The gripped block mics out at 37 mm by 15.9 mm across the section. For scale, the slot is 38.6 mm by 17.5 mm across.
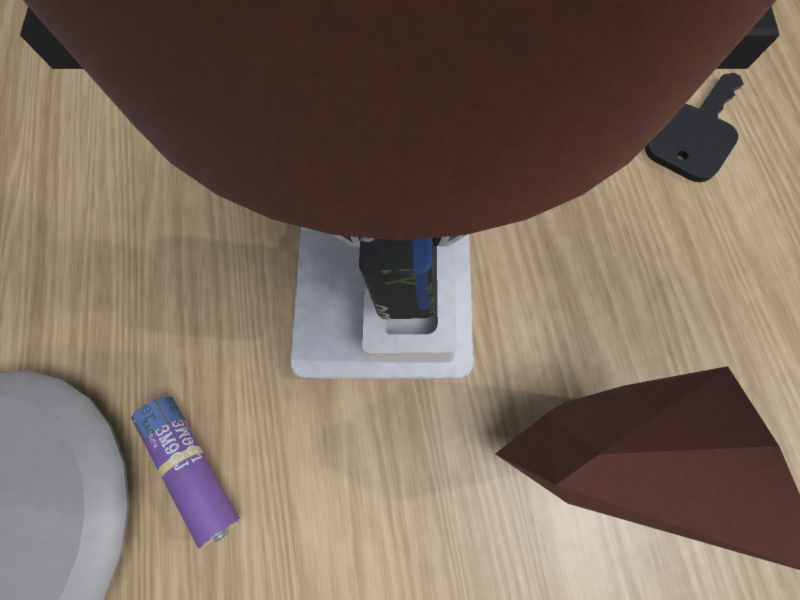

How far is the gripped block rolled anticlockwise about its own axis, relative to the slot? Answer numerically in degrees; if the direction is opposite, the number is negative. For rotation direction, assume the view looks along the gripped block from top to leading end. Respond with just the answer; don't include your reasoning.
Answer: 0.6
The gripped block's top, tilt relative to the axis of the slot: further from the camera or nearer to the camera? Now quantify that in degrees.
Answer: further, 7.3°
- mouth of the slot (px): (409,274)
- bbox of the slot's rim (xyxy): [380, 218, 437, 334]
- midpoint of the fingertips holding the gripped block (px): (399,231)
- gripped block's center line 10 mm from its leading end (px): (403,241)
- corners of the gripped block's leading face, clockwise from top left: (382,208), (430,206), (432,316), (379,317)
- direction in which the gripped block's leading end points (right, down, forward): [0.09, 0.39, 0.92]
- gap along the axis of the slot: 13.9 mm
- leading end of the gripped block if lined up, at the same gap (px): (406,259)
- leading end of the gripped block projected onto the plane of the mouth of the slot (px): (409,275)
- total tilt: 7.3°
